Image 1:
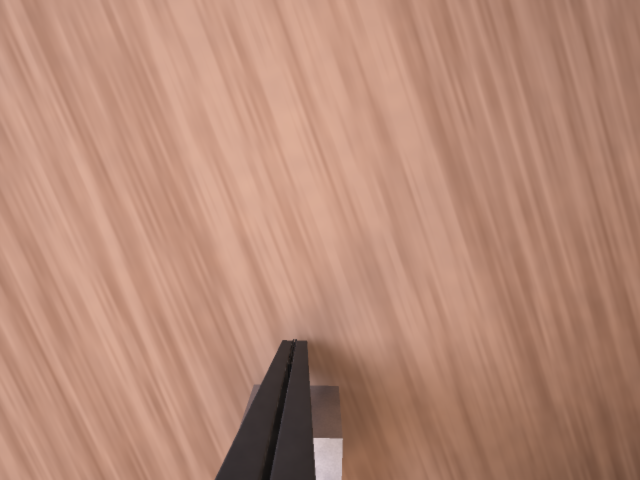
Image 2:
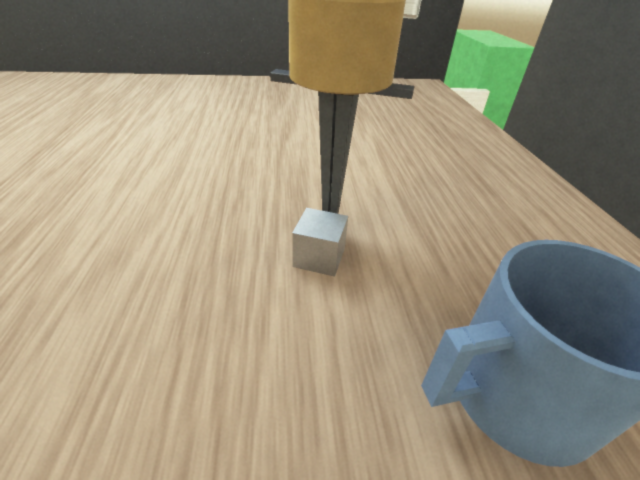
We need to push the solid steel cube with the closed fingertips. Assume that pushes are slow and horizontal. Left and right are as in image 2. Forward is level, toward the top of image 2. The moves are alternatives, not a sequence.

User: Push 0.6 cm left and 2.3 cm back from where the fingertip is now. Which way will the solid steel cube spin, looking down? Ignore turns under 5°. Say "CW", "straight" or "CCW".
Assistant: straight

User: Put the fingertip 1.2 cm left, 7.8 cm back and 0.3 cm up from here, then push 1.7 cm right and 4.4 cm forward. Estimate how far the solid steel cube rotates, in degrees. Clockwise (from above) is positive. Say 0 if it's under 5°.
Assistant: -35

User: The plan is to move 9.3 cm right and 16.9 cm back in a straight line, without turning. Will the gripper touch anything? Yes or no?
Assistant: Yes

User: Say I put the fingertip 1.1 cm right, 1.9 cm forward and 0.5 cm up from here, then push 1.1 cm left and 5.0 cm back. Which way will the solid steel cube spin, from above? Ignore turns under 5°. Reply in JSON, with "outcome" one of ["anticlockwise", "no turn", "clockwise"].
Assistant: {"outcome": "clockwise"}

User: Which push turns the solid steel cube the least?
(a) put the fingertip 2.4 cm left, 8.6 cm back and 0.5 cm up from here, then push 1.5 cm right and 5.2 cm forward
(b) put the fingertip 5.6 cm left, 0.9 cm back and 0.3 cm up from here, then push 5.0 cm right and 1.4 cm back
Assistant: (a)
